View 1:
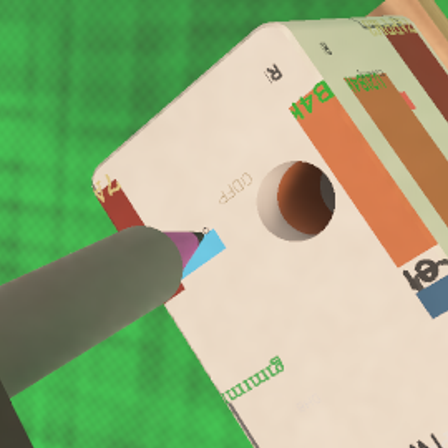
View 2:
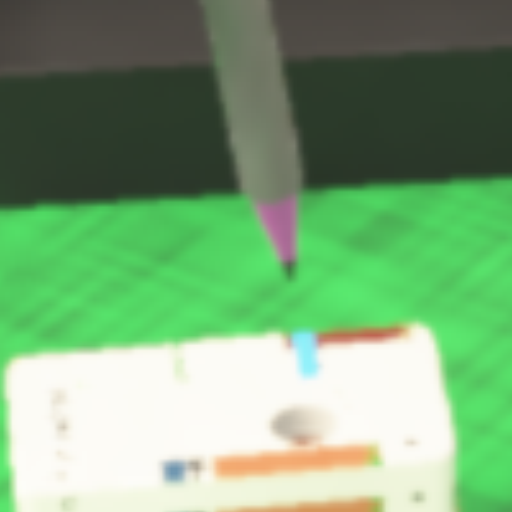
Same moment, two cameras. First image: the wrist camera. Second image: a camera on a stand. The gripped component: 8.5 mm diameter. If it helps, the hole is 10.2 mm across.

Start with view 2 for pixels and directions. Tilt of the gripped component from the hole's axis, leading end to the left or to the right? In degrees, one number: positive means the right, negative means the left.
7

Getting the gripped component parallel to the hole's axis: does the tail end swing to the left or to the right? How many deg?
7 degrees right

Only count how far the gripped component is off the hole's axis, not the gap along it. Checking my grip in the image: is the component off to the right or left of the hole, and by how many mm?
Left, 0.9 mm

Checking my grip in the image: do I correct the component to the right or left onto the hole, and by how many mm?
Right, 0.9 mm

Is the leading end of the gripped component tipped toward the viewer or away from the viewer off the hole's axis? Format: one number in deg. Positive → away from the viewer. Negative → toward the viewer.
8

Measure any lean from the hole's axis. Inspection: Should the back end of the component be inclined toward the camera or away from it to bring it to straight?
The back end should be inclined 8° away from the camera.

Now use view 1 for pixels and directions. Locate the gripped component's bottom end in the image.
(200, 235)

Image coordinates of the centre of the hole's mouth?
(295, 201)

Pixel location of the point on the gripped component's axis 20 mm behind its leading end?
(133, 271)

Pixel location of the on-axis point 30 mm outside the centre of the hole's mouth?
(172, 235)

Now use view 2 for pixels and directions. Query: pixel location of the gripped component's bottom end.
(291, 280)

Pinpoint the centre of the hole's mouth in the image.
(304, 424)

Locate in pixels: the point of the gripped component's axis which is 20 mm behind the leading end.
(270, 172)

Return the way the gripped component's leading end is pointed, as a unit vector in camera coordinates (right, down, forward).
[0.07, 0.75, 0.66]

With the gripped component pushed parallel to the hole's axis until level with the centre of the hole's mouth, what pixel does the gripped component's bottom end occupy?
(298, 425)

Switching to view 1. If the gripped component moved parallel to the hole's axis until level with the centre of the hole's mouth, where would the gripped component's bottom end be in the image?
(300, 207)

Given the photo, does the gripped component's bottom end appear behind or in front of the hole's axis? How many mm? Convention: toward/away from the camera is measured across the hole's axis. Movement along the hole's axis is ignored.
0.4 mm in front

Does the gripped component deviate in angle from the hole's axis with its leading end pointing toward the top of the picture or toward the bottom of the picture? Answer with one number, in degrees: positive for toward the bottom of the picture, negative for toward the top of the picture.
-5

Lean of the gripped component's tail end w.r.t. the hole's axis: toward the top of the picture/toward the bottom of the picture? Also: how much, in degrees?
5 degrees down
